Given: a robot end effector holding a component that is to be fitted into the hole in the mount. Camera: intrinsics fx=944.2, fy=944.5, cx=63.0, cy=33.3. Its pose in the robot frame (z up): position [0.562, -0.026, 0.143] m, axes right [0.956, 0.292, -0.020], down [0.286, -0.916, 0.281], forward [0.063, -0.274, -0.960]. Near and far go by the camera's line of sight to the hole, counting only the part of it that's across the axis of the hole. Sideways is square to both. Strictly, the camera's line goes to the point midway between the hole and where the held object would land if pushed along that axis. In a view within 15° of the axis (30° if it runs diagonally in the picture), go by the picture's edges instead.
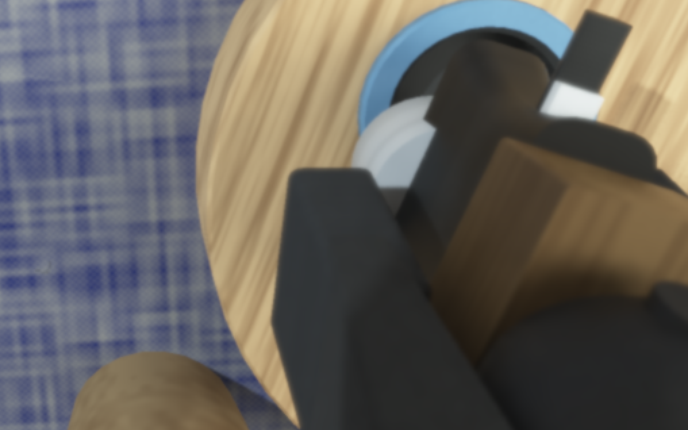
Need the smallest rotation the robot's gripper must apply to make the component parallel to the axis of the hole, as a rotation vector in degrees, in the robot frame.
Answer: [-1, 3, 0]

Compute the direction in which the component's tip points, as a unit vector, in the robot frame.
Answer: [0.05, 0.02, -1.00]

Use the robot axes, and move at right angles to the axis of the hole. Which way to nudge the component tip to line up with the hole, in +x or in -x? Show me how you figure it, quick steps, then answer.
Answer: Move right ≈ 8.0 mm, along [0.46, 0.89, 0.00]
Move away from the camera ≈ 1.1 mm, along [0.89, -0.46, 0.00]
x: 8.0 × 0.46 + 1.1 × 0.89 = 4.7 mm
Answer: +x

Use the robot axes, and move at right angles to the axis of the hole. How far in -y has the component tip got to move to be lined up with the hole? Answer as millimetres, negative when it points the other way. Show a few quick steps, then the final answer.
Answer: Move right ≈ 8.0 mm, along [0.46, 0.89, 0.00]
Move away from the camera ≈ 1.1 mm, along [0.89, -0.46, 0.00]
y: 8.0 × 0.89 + 1.1 × -0.46 = 6.6 mm
Answer: -6.6

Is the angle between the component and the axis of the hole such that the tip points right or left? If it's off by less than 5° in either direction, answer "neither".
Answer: neither

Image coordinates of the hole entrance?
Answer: [480, 114]

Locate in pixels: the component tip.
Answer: [425, 162]

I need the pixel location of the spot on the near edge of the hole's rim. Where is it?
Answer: [426, 58]

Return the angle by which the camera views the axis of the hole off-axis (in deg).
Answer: 31°

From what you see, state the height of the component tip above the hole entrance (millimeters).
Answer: 2.3 mm

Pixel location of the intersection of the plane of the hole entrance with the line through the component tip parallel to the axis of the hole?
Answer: [418, 154]
